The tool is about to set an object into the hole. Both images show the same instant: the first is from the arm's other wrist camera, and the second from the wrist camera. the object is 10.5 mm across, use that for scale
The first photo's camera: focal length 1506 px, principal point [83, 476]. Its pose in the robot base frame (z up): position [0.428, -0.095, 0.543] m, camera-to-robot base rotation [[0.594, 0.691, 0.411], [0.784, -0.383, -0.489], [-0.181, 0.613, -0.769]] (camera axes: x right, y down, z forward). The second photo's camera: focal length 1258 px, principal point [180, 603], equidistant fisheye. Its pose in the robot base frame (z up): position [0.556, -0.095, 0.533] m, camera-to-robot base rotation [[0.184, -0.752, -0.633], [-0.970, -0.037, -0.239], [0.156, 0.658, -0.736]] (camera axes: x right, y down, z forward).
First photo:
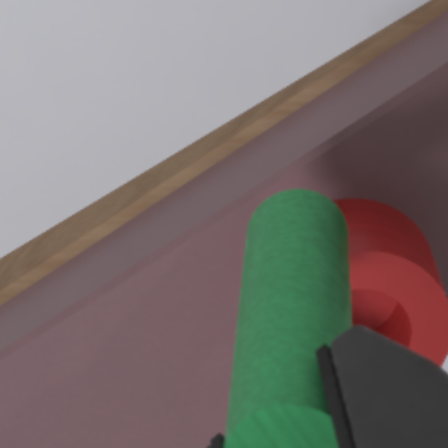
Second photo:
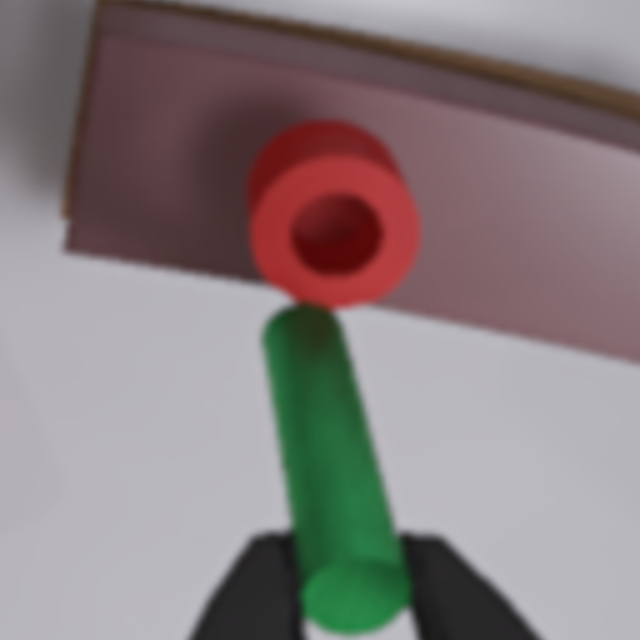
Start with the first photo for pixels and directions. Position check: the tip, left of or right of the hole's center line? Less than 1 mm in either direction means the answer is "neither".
Left

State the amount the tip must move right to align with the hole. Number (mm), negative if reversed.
4.4

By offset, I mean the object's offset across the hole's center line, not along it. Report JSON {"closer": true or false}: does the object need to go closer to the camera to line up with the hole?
{"closer": false}

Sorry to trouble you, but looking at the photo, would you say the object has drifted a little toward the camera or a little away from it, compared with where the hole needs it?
toward

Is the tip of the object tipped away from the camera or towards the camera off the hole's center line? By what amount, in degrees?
Away, 2°

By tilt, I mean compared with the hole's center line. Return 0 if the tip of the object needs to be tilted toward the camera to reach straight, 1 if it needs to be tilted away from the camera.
0

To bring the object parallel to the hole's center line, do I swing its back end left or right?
Right

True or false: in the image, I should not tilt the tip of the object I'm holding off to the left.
False
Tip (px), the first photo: [297, 236]
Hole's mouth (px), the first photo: [358, 335]
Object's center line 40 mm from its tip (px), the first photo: [291, 427]
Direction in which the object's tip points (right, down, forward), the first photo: [0.13, -0.52, 0.84]
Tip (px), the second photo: [303, 337]
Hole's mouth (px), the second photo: [337, 235]
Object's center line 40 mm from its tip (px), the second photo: [348, 557]
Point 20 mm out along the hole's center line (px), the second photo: [357, 312]
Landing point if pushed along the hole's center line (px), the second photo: [302, 335]
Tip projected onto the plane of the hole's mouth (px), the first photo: [296, 234]

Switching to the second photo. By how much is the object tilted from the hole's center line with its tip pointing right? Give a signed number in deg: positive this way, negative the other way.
-1

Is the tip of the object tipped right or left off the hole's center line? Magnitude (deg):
Left, 1°
